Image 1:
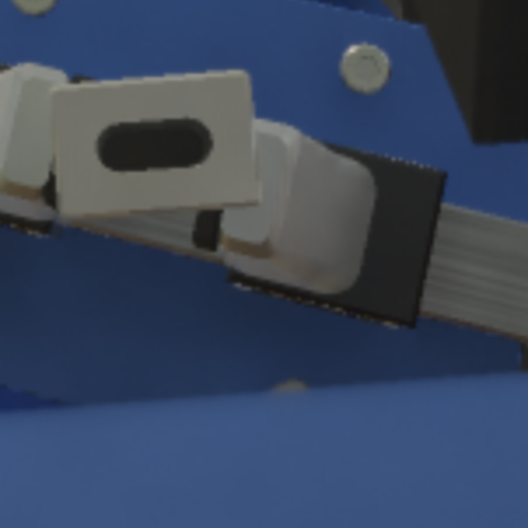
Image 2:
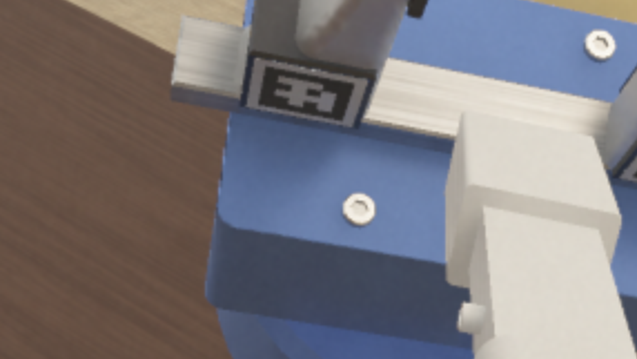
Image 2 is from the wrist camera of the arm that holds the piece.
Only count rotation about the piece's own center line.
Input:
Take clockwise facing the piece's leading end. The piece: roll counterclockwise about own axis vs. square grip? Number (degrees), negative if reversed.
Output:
19
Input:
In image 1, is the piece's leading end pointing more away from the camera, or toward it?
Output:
toward
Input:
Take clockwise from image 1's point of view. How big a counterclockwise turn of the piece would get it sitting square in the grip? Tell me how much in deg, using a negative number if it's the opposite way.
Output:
-19
